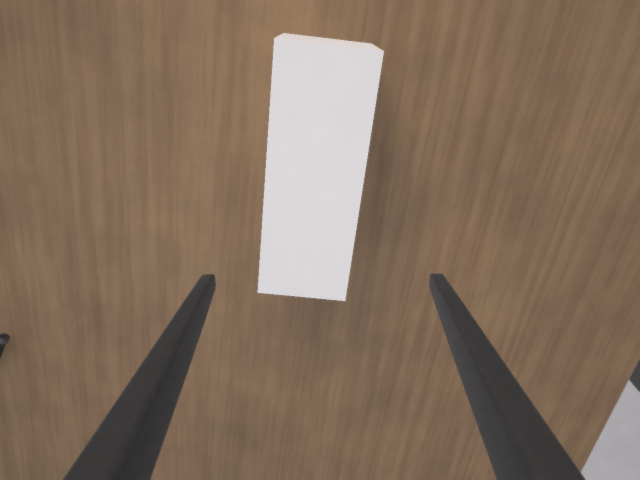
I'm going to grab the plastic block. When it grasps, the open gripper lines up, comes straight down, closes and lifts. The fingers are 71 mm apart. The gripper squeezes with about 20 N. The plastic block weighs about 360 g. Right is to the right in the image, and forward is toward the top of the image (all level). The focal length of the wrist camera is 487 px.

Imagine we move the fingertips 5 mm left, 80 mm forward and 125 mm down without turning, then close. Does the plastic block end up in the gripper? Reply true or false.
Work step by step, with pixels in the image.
Open fingertips: (241, 14) and (384, 13)
Their height above the table: 29 mm
Way in: clear.
Between the pads: nothing. They close 6 mm to the side of it.
Answer: false
